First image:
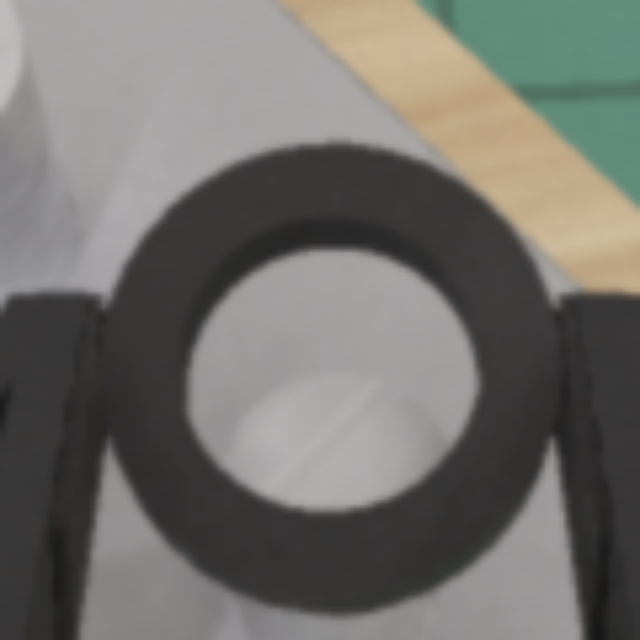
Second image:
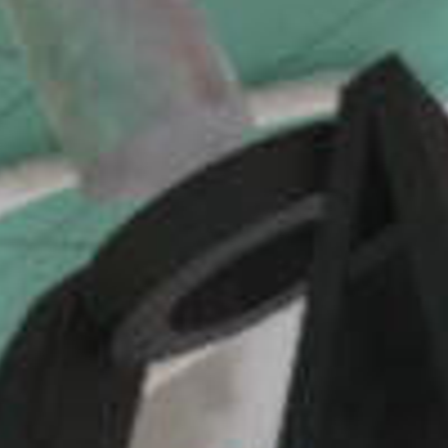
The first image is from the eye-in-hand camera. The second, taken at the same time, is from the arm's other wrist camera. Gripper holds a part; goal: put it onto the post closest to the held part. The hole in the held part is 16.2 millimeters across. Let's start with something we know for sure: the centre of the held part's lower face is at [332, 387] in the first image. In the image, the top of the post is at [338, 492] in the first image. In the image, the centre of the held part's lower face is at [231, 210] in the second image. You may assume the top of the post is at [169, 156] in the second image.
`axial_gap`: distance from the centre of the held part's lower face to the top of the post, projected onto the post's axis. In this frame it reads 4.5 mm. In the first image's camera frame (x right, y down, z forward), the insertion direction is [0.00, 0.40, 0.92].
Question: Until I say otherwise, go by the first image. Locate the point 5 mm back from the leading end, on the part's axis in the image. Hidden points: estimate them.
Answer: [329, 362]
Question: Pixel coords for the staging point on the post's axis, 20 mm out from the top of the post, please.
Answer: [340, 411]
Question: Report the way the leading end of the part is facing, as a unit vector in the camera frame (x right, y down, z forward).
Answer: [0.04, 0.43, 0.90]
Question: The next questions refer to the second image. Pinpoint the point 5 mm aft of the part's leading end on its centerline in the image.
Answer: [261, 267]
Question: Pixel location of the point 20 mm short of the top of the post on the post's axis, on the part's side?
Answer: [281, 401]
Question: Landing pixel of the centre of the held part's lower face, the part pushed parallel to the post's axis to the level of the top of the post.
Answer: [207, 159]
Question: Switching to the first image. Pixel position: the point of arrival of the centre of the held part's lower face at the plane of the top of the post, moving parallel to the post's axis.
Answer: [332, 406]
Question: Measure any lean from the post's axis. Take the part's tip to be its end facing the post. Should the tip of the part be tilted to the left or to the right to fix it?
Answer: The tip should be tilted to the left.
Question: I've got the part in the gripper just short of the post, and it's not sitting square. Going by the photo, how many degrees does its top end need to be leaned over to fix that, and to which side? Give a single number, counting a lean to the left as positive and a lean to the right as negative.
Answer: -2.1°
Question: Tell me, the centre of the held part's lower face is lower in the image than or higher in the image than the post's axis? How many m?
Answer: Higher, 0.0050 m
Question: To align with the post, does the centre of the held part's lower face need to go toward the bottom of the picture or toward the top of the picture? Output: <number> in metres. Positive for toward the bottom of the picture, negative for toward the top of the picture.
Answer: 0.0050
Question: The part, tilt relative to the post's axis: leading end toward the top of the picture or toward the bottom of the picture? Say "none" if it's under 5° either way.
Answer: none
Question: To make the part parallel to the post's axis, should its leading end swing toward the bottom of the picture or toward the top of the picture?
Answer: Up
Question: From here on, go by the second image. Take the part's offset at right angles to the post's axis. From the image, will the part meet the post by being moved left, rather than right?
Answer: Yes
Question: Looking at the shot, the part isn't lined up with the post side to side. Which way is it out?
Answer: Right
